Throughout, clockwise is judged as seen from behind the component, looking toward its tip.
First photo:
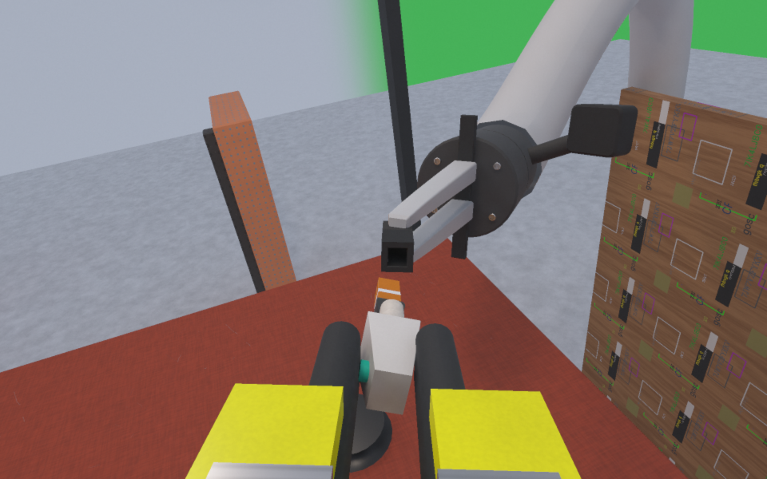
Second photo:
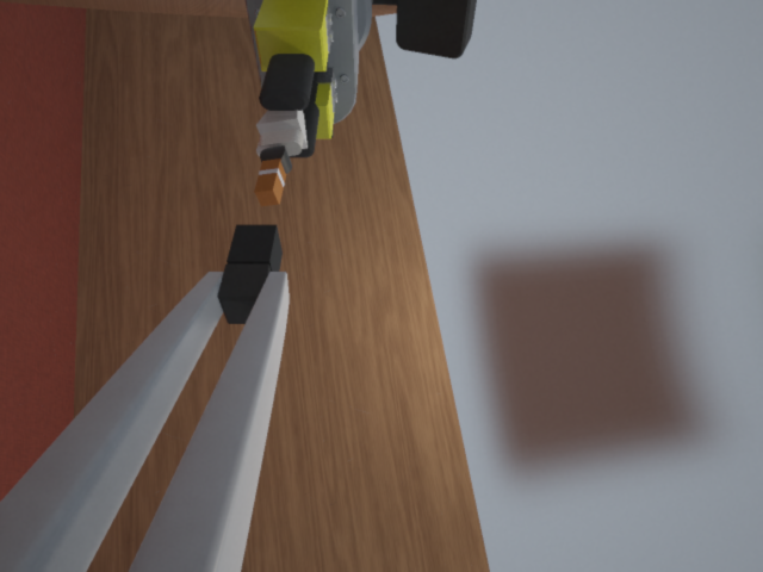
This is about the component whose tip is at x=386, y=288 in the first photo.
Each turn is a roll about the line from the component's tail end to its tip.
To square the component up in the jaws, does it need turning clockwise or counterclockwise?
counterclockwise
